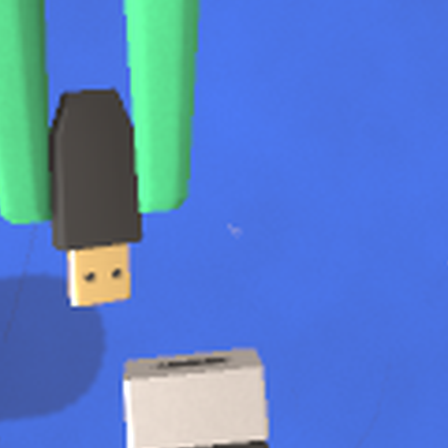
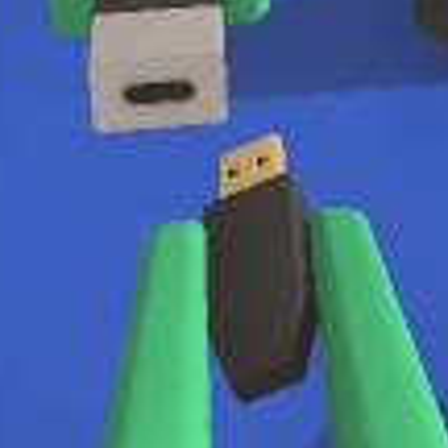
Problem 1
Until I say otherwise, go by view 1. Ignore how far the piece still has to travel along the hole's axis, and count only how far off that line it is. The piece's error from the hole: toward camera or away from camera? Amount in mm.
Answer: Away from camera, 2.3 mm.

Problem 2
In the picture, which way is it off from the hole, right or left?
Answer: left

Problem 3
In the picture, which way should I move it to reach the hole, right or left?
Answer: right
